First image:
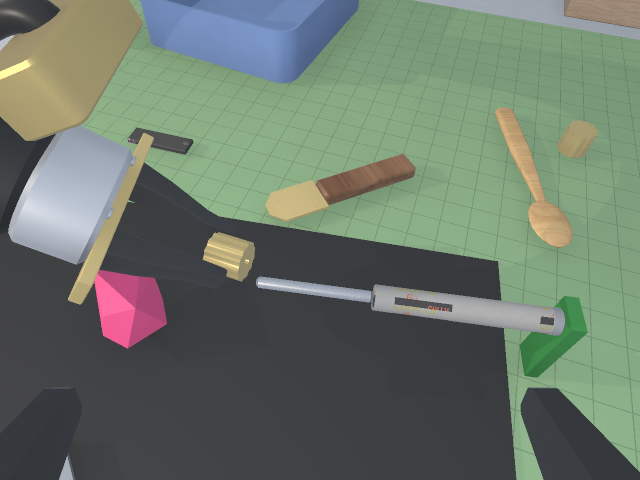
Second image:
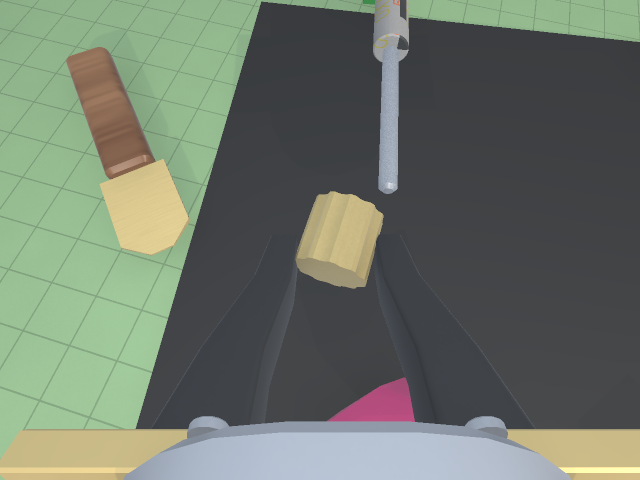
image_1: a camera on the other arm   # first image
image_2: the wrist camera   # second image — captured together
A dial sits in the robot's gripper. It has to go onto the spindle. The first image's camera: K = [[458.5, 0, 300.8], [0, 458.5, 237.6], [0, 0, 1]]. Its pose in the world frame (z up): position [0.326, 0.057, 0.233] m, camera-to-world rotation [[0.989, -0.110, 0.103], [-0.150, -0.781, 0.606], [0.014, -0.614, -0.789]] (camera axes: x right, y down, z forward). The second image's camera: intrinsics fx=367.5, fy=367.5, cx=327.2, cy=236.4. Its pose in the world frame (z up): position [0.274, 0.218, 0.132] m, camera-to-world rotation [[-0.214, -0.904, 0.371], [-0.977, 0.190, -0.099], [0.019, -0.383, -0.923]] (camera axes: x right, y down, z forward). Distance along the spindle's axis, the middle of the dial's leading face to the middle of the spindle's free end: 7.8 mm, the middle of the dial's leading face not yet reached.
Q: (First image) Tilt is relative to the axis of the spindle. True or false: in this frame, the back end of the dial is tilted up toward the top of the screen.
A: True

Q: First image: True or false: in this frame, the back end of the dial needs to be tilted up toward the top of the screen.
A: False

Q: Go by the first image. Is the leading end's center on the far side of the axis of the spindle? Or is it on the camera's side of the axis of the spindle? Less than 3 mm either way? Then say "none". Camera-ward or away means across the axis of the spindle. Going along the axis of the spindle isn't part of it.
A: Far side

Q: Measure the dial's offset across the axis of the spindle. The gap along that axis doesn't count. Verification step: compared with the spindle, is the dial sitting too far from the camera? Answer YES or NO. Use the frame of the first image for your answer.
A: YES

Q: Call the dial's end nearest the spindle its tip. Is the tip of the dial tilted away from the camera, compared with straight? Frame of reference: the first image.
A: No

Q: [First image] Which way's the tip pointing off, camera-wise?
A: Toward the camera.
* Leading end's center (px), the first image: [246, 261]
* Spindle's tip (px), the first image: [256, 281]
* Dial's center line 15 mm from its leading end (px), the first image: [221, 253]
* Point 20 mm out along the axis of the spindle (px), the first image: [218, 276]
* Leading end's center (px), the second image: [348, 211]
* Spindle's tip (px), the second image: [387, 191]
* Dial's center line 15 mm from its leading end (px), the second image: [334, 256]
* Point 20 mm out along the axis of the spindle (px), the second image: [386, 252]
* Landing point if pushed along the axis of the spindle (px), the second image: [350, 188]
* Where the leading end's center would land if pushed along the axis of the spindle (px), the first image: [261, 263]
